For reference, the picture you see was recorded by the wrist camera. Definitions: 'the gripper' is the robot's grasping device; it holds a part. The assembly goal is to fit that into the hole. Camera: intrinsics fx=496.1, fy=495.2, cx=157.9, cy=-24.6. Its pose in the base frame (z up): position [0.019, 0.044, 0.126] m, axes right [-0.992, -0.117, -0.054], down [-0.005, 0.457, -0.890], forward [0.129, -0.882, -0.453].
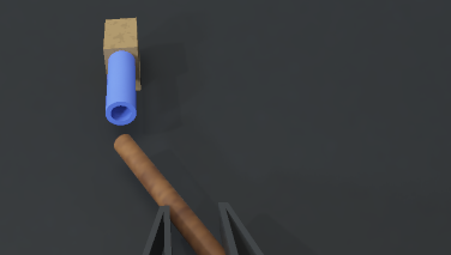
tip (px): (121, 140)
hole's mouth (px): (120, 113)
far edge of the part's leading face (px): (121, 146)
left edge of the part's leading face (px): (114, 144)
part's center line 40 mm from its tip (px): (204, 243)
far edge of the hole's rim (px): (120, 121)
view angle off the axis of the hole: 42°
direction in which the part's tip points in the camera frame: [-0.57, -0.41, 0.71]
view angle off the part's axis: 55°
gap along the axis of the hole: 10 mm
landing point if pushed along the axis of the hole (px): (121, 118)
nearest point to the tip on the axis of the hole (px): (120, 135)
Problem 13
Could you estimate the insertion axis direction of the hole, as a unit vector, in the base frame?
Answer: [0.17, -0.99, 0.00]
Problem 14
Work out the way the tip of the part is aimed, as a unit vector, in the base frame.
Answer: [0.66, -0.74, 0.08]
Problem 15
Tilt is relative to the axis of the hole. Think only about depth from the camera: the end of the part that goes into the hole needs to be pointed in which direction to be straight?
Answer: Away from the camera
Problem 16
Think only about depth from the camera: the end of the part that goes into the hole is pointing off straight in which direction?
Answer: Toward the camera
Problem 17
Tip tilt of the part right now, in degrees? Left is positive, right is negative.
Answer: +32°
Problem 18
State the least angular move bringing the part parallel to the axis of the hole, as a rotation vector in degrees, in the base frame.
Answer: [5, 1, -32]
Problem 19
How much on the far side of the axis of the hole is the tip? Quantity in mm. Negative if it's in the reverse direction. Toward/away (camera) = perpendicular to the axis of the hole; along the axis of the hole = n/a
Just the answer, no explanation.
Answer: 2
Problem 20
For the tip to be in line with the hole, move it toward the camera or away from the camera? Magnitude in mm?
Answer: toward, 2 mm
